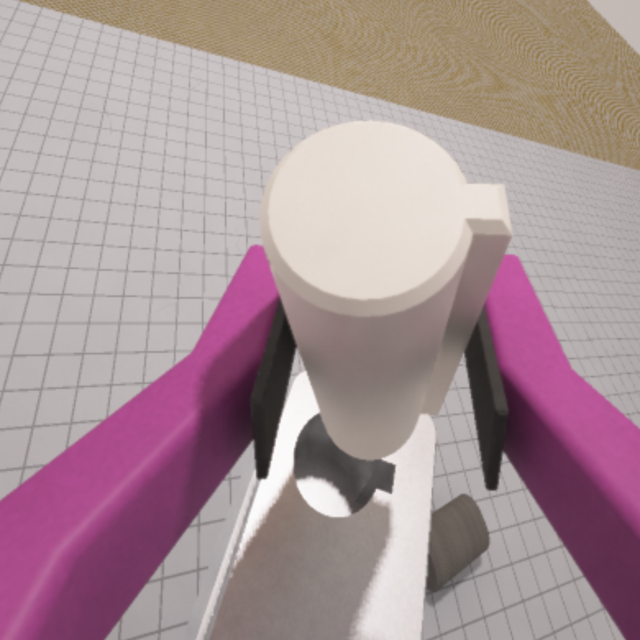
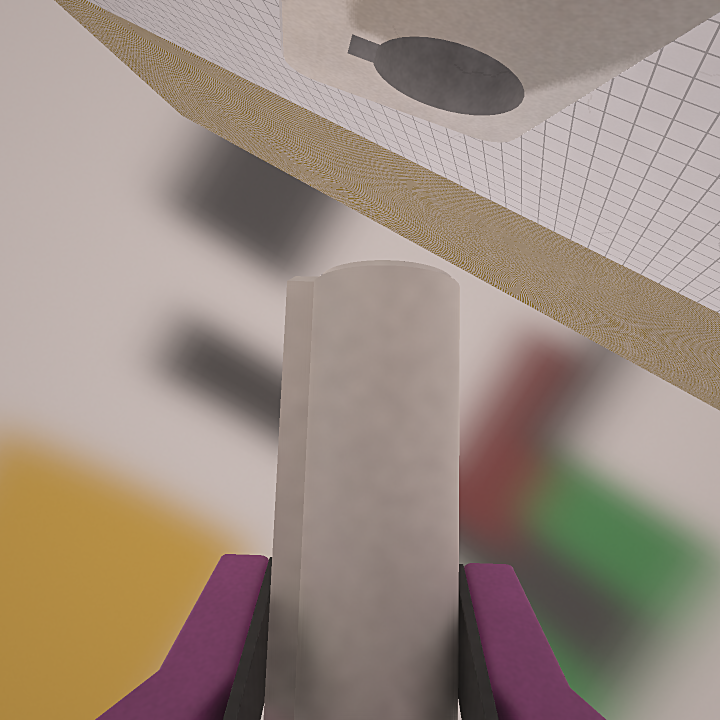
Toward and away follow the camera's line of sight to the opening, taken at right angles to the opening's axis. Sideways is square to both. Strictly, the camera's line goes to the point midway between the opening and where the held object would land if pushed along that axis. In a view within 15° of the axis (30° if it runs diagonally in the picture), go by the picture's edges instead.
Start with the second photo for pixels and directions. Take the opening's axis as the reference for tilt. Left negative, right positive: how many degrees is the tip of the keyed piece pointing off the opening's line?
-15°
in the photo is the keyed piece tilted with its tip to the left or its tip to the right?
left
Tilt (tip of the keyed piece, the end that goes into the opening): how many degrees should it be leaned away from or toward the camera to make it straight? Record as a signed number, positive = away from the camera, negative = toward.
-15°
